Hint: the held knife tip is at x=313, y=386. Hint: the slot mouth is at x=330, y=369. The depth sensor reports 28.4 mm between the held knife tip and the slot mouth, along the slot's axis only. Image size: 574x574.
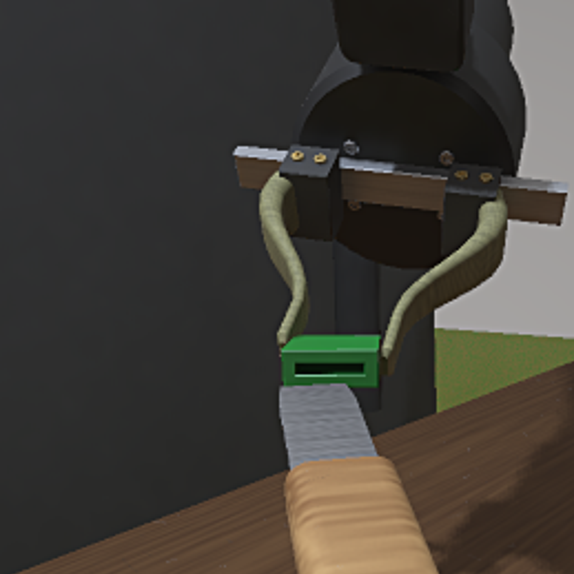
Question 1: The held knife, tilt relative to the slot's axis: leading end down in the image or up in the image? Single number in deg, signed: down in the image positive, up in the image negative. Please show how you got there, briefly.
Leading end at x=313, y=386
50 mm back along its center line: x=349, y=516
If it were straight, that would be at x=280, y=448
The difference has a component of 74.0 px down in the image
At about 5.72 px/mm, that's 74.0 / 5.72 = 12.9 mm
Its rear end leans asin(12.9 / 50) = 15° that way, so its leading end points up in the image
Answer: -15
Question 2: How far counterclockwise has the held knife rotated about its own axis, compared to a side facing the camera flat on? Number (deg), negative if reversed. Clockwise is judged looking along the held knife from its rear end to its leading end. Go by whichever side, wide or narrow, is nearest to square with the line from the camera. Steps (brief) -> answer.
Across its leading end, its midline runs from x=280, y=388 to x=345, y=384
Square to the camera, that would run from x=281, y=395 to x=344, y=378
So it's rolled about 13° clockwise
Answer: -13
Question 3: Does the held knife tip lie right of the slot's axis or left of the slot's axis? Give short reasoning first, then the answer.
Leading end at x=313, y=386, slot at x=330, y=369
Gap along the axis ≈ 28.4 mm
Pushed straight in, it lands at x=324, y=365
Its miss has a component of 5.9 px left
Scale that way ≈ 3.81 px/mm
Offset = 5.9 / 3.81 = 1.5 mm
Answer: left
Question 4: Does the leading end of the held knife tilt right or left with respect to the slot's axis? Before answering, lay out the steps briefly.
Leading end at x=313, y=386
50 mm back along its center line: x=349, y=516
If it were straight, that would be at x=280, y=448
The difference has a component of 64.5 px right
At about 6.05 px/mm, that's 64.5 / 6.05 = 10.7 mm
Its rear end leans asin(10.7 / 50) = 12° that way, so its leading end points left
Answer: left
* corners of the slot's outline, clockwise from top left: x=295, y=364, x=364, y=363, x=364, y=374, x=296, y=375
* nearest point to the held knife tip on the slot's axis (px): x=320, y=391
